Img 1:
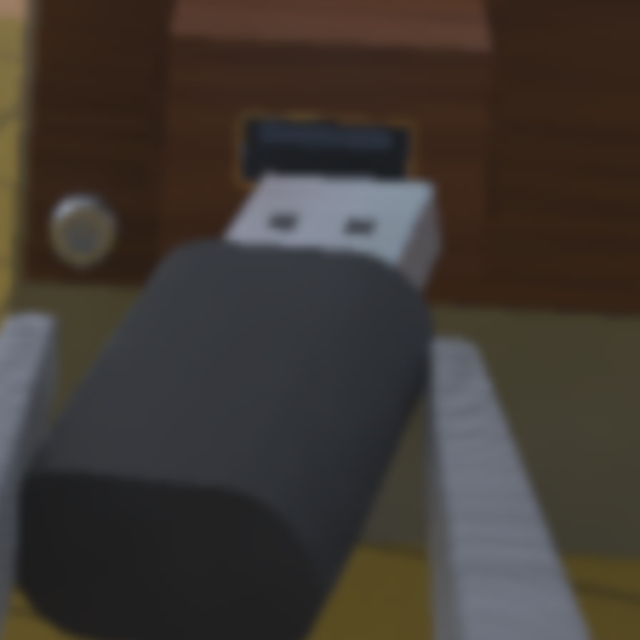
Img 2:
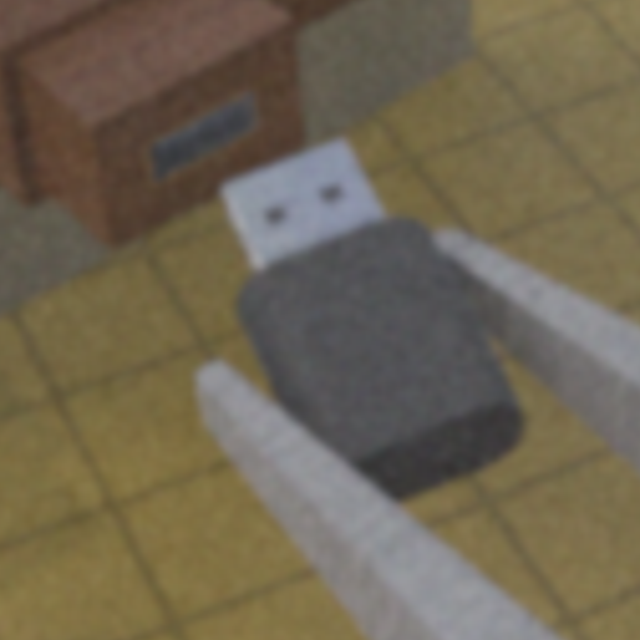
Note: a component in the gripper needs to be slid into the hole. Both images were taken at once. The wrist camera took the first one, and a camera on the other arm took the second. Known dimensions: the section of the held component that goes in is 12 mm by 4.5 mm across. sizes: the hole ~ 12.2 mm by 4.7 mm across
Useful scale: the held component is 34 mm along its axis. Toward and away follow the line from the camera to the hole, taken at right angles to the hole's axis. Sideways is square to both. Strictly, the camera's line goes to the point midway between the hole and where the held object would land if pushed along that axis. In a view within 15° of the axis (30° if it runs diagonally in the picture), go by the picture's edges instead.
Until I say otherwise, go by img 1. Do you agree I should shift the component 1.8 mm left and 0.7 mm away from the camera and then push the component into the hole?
Not yet. Tilt the component's back end 18° right and 6° toward the camera, pivoting on its leading end. Turn it 9° clockwise, as seen from its back end. Then make that move, and slide it straight in.
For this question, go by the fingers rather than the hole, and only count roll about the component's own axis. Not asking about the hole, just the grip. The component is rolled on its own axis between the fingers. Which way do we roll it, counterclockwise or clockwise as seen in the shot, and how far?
Clockwise, 10°
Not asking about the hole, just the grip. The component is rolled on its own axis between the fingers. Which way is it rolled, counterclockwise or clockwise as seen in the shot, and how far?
Counterclockwise, 10°
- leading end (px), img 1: (352, 210)
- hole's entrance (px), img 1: (325, 153)
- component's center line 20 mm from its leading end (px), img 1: (248, 398)
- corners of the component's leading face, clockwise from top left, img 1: (264, 173), (433, 182), (441, 249), (272, 237)
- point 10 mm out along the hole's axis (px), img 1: (324, 218)
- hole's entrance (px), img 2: (203, 137)
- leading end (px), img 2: (285, 176)
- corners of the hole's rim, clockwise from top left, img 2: (147, 145), (253, 90), (257, 128), (153, 184)
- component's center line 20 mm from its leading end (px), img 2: (365, 337)
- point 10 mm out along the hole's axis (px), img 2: (266, 189)
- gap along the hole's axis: 10.6 mm
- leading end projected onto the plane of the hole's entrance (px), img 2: (218, 122)
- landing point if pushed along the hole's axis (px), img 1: (350, 143)
